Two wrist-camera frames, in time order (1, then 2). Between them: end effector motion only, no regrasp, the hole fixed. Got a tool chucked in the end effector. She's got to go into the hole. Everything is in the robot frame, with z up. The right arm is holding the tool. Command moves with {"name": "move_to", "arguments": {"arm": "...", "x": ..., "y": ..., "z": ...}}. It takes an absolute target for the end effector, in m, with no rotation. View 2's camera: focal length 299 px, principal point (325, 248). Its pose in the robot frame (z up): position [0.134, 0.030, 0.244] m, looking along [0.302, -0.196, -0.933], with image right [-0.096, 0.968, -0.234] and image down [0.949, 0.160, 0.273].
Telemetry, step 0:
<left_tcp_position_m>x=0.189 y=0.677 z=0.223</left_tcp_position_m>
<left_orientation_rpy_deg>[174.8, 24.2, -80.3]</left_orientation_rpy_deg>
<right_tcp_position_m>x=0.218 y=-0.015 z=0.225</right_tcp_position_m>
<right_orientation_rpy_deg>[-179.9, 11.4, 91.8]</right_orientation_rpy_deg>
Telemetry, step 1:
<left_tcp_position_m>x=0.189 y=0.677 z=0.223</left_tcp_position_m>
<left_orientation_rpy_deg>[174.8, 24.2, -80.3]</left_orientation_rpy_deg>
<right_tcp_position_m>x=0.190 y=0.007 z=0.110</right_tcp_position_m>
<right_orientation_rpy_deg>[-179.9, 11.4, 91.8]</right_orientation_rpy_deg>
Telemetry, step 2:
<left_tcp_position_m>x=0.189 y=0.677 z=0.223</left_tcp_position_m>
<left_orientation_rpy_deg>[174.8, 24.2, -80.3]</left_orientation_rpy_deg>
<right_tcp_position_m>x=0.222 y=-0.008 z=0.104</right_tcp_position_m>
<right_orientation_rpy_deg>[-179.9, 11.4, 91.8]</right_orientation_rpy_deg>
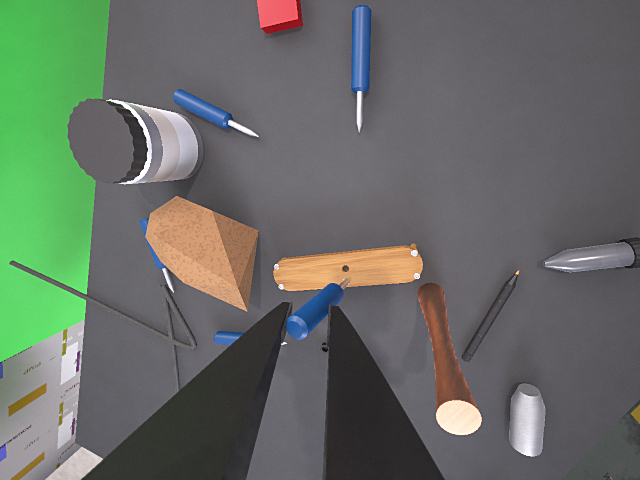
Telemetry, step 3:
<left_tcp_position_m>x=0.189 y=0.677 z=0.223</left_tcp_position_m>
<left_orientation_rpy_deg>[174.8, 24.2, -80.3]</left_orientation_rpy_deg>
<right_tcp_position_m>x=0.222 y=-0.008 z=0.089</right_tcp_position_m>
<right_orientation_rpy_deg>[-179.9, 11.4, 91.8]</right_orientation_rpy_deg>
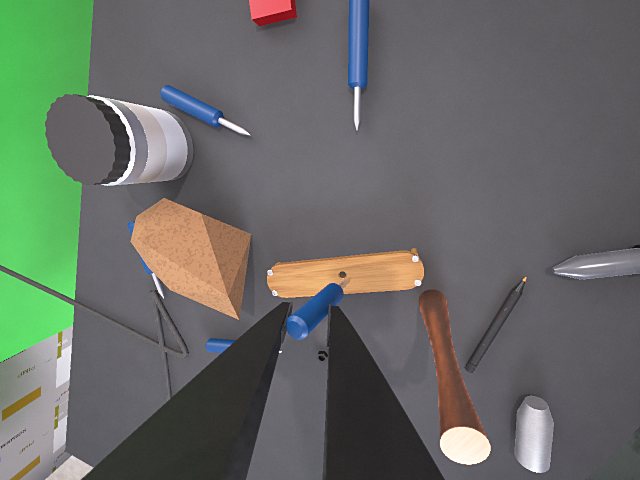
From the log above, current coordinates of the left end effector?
x=0.189 y=0.677 z=0.223

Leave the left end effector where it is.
{"name": "move_to", "arguments": {"arm": "left", "x": 0.189, "y": 0.677, "z": 0.223}}
